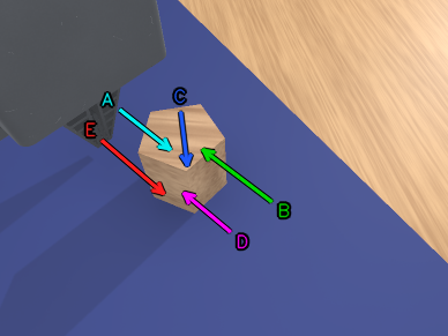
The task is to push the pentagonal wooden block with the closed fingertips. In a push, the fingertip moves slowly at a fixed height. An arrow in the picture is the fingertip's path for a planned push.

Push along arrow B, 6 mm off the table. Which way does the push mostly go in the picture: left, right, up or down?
left

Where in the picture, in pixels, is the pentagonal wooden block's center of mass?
(185, 159)

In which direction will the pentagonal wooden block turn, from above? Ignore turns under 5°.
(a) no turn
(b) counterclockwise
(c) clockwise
b
